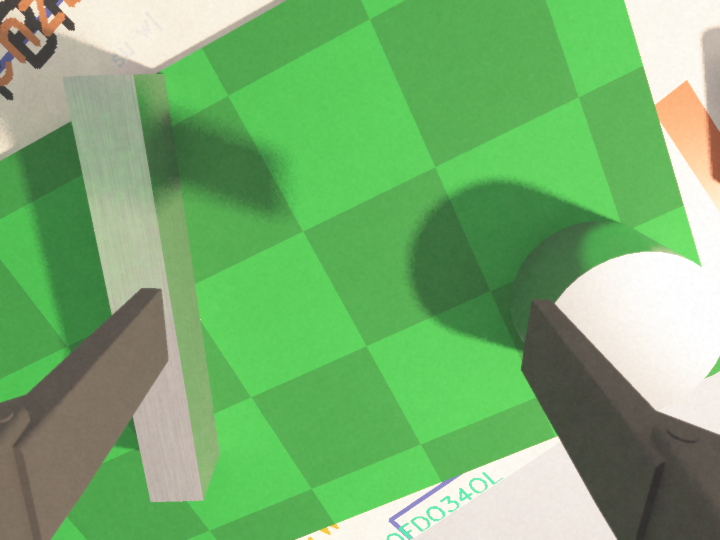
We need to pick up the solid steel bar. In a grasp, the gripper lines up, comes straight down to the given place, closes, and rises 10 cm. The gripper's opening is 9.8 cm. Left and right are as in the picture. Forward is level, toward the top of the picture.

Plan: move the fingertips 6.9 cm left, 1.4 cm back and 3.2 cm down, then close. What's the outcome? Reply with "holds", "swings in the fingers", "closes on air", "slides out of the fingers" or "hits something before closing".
closes on air
